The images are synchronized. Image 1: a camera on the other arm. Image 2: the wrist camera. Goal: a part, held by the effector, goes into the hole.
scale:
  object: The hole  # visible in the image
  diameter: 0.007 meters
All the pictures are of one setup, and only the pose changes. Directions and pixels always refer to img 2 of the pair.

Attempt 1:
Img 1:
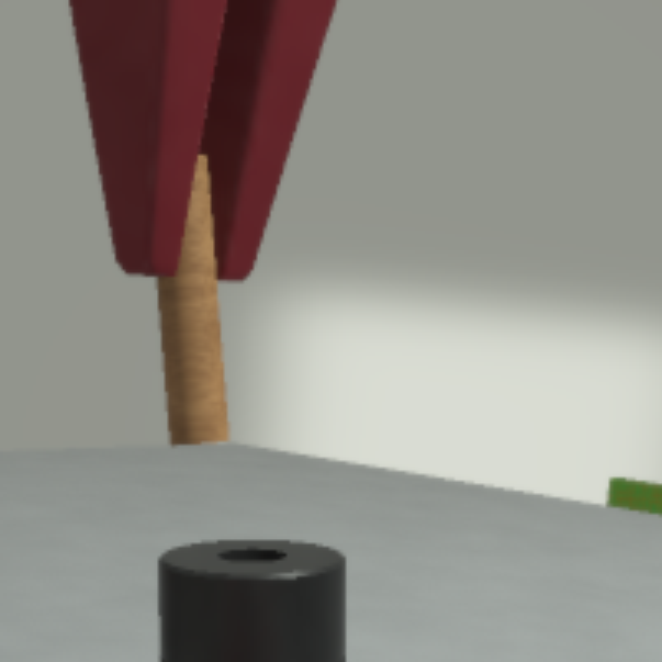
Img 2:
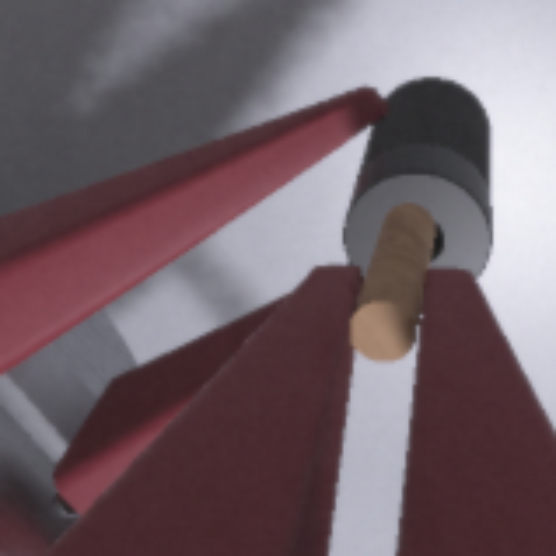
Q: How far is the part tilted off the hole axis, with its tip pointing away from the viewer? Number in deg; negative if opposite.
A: 5
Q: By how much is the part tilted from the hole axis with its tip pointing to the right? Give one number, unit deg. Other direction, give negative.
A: 2
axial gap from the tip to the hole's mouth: 11.1 mm

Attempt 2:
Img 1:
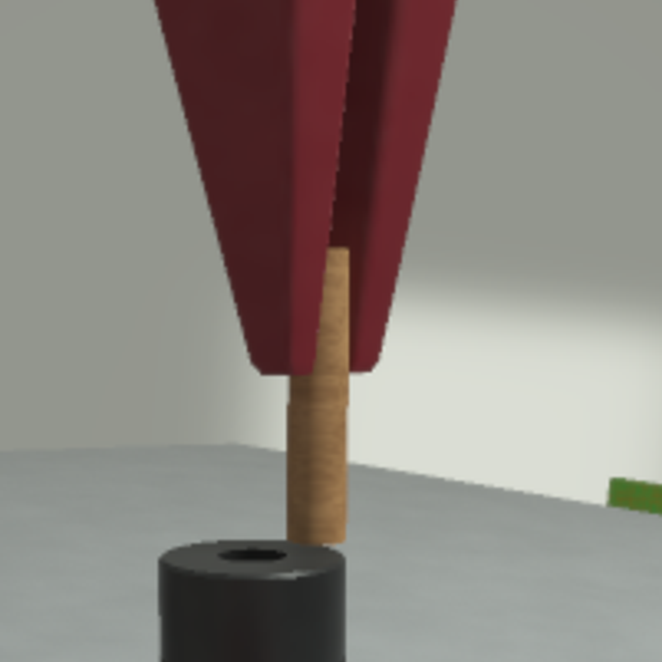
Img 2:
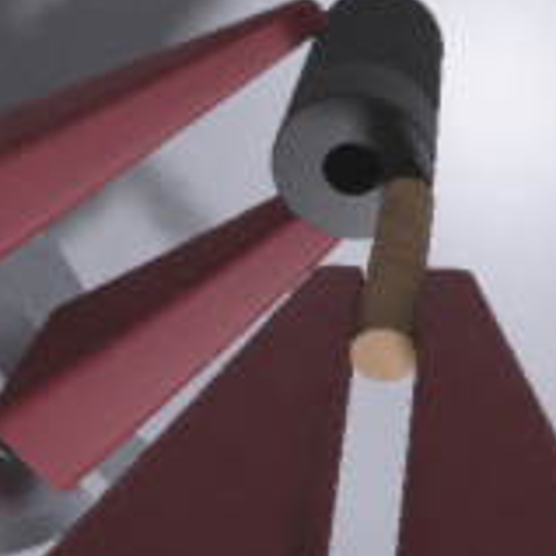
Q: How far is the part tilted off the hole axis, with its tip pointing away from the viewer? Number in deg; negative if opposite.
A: -2
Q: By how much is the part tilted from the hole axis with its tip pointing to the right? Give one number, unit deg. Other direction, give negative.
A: 1
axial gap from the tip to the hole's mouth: 1.2 mm

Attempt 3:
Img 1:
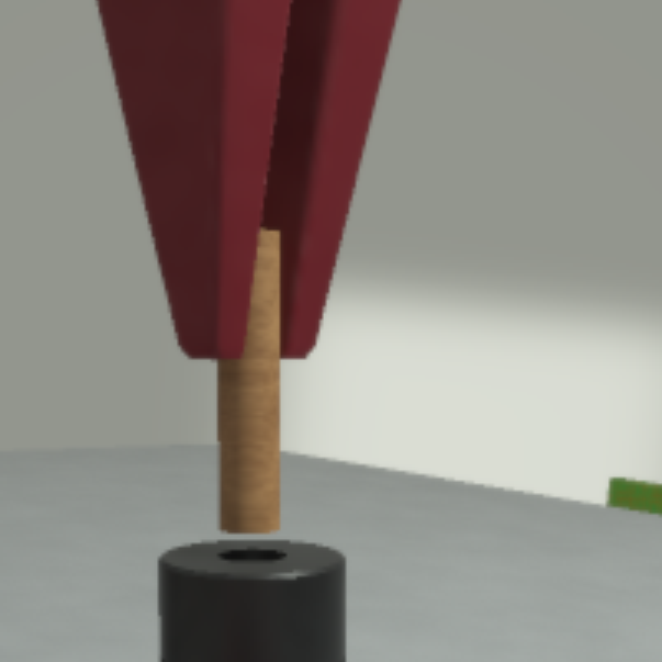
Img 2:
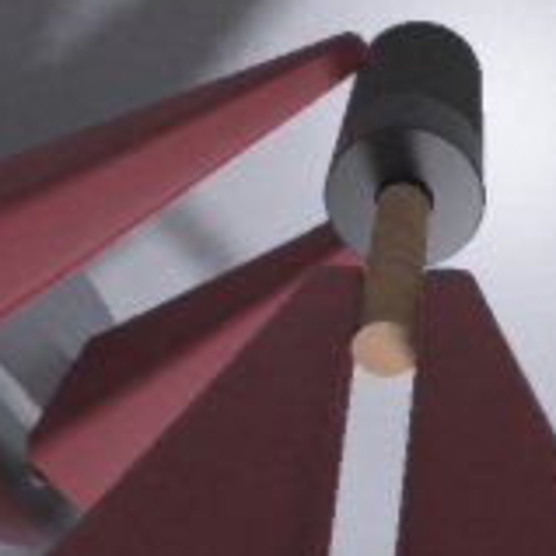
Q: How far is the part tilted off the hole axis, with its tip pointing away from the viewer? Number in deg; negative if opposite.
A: 0
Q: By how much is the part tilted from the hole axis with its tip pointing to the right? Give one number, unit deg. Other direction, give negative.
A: 0
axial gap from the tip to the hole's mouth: 2.7 mm

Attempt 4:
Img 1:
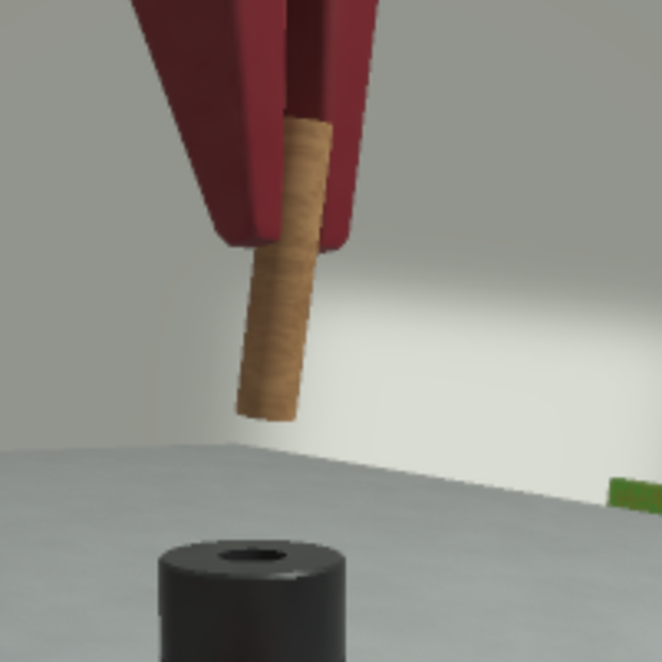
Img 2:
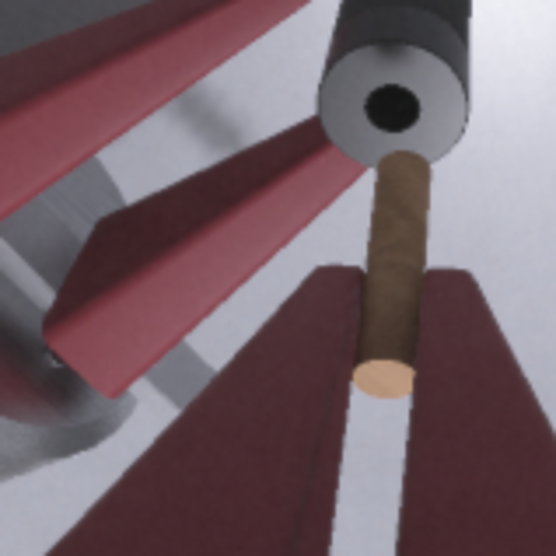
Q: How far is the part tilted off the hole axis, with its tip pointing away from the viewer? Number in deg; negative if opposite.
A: -9
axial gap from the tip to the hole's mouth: 14.1 mm
